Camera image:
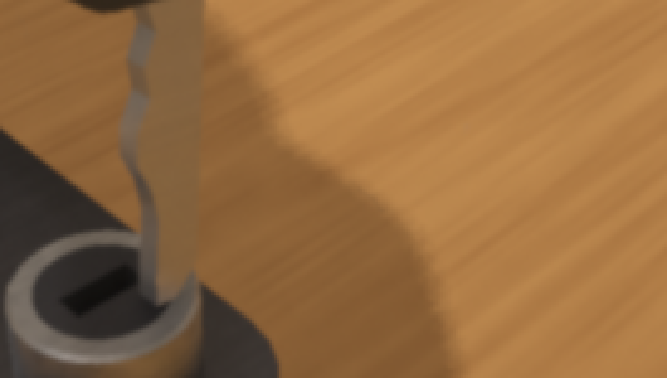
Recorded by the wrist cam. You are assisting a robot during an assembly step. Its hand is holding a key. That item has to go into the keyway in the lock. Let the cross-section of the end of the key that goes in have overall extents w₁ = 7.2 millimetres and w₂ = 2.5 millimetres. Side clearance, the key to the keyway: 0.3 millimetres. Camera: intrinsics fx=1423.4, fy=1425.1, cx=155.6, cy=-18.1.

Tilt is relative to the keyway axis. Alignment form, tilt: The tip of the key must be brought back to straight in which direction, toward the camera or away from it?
The tip must be brought back 7° away from the camera.
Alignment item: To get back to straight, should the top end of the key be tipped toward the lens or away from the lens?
The top end should be tipped 7° toward the lens.
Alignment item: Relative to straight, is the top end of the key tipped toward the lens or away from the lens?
The top end is tipped 7° away from the lens.
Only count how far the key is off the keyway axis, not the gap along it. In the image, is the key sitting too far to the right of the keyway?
Yes
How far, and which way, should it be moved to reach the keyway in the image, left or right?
5.0 mm left
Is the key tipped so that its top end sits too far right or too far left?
right
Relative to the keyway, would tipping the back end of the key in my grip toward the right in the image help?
No
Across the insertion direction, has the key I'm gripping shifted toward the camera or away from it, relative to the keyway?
It has shifted toward the camera.
